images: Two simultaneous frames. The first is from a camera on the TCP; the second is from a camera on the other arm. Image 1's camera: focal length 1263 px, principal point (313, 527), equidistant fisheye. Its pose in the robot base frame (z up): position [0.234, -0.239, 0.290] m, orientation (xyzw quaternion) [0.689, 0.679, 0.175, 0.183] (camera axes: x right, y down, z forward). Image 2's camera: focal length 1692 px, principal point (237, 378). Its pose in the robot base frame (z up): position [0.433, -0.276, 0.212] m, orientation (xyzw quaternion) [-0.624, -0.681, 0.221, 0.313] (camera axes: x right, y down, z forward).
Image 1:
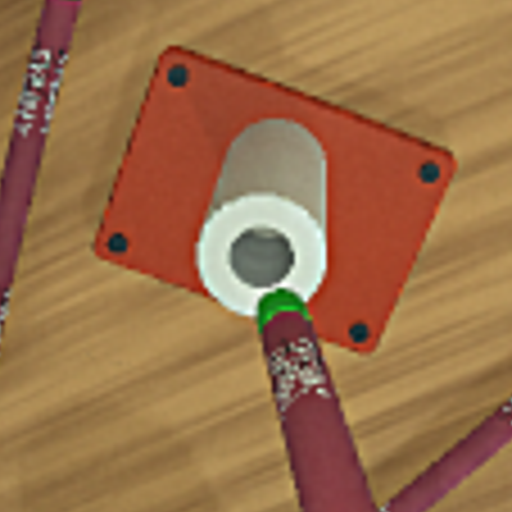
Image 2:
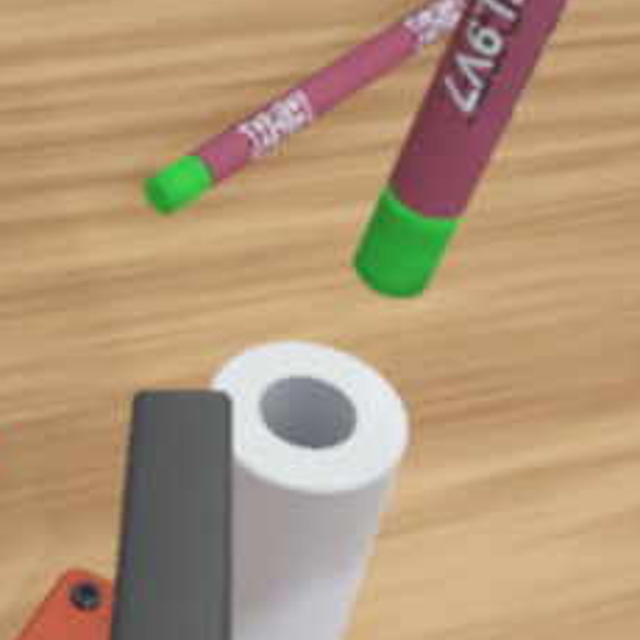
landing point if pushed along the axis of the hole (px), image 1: (284, 267)
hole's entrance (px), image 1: (261, 257)
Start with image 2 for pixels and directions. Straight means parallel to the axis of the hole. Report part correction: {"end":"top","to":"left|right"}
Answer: {"end":"top","to":"left"}
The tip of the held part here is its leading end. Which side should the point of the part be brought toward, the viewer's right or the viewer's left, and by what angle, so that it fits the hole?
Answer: The viewer's right, 7°
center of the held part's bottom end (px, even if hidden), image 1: (280, 311)
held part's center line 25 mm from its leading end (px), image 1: (297, 368)
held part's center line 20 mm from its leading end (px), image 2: (458, 126)
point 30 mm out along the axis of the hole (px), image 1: (252, 315)
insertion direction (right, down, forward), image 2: [-0.15, 0.69, 0.71]
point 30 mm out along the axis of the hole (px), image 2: (361, 210)
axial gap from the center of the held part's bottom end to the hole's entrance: 23.2 mm
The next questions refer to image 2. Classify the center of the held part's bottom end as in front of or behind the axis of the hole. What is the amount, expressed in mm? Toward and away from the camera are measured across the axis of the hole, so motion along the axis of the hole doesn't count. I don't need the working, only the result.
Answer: in front, 1.0 mm
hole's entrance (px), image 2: (308, 412)
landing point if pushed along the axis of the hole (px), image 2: (343, 428)
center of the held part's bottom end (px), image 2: (387, 277)
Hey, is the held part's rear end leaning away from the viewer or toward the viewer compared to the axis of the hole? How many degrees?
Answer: away, 2°
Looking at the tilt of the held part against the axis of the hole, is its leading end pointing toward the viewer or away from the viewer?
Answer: toward
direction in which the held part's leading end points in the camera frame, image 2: [-0.28, 0.68, 0.68]
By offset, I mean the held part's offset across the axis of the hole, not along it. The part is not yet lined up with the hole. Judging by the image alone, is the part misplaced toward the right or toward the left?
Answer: Toward the right
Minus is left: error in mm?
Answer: 4.4 mm
